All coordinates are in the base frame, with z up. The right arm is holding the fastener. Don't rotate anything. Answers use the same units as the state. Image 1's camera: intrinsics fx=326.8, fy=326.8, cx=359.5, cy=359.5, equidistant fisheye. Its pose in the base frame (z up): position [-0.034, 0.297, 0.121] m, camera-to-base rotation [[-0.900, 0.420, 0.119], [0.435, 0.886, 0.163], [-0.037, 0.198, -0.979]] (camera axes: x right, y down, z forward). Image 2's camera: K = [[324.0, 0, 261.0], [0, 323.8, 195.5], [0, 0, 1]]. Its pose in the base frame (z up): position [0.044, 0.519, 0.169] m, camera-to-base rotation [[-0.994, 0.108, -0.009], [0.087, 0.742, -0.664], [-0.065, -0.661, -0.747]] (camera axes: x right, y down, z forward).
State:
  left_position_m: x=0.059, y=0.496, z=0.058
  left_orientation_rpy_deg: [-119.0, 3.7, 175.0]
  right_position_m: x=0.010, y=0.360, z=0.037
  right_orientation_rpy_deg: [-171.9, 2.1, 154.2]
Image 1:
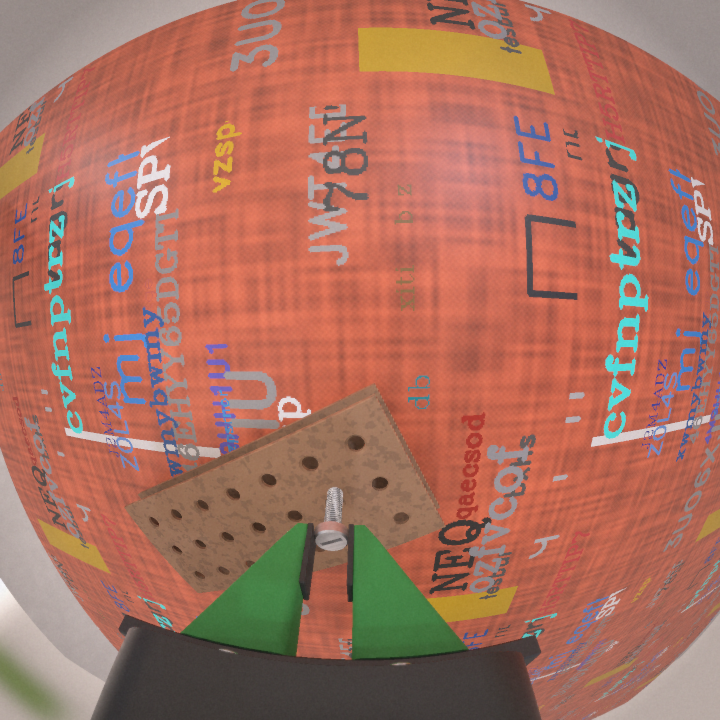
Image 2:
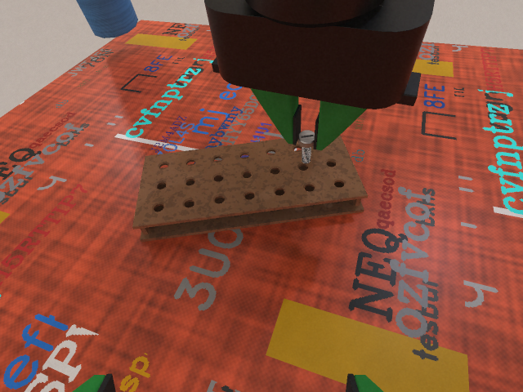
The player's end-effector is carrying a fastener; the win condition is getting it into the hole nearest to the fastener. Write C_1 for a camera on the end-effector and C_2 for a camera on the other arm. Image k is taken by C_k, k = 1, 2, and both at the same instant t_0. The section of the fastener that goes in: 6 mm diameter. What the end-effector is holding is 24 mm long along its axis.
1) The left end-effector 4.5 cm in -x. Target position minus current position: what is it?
x=-0.045, y=0.000, z=0.000
